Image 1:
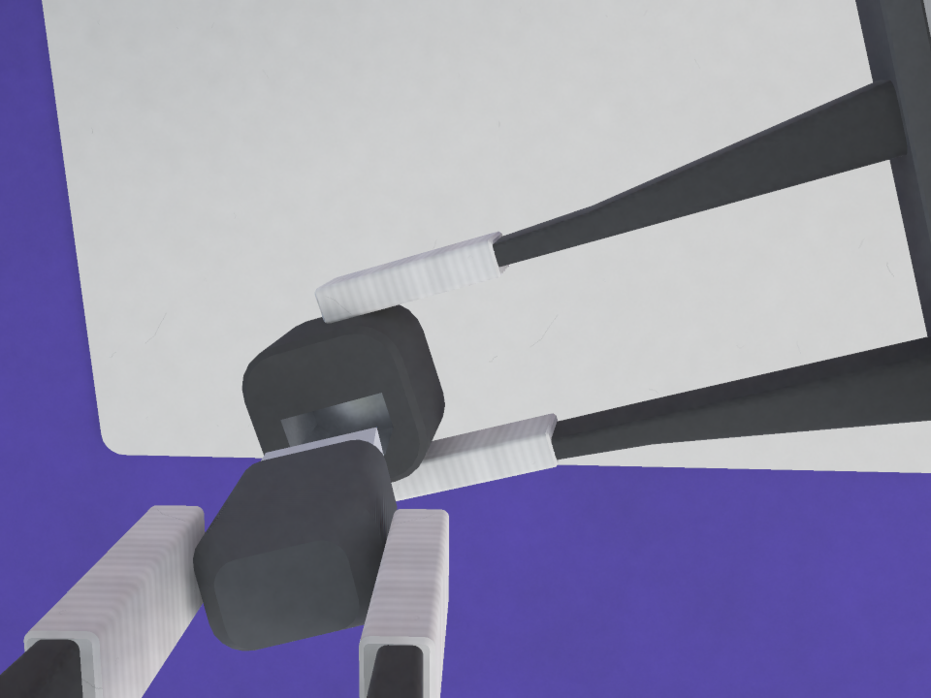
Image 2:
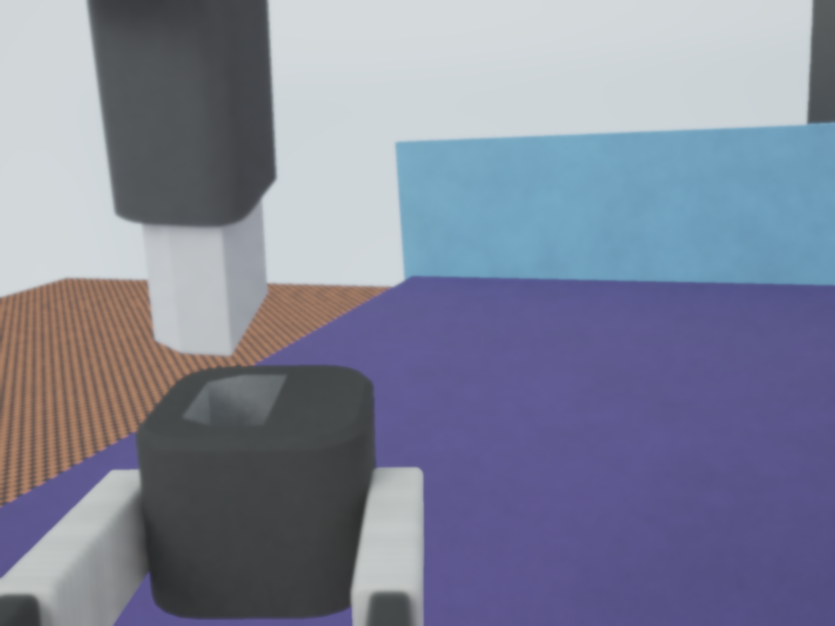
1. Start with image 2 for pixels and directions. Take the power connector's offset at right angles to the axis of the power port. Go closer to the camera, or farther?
Closer.

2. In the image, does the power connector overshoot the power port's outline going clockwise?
Yes.

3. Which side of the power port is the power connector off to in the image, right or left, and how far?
Left, 2 mm

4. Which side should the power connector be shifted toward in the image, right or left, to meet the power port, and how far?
Right, 2 mm

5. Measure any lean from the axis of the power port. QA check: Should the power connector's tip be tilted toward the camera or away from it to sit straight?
The tip should be tilted 11° toward the camera.

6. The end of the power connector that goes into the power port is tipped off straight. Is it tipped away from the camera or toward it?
away

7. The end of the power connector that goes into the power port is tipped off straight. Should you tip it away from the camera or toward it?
toward
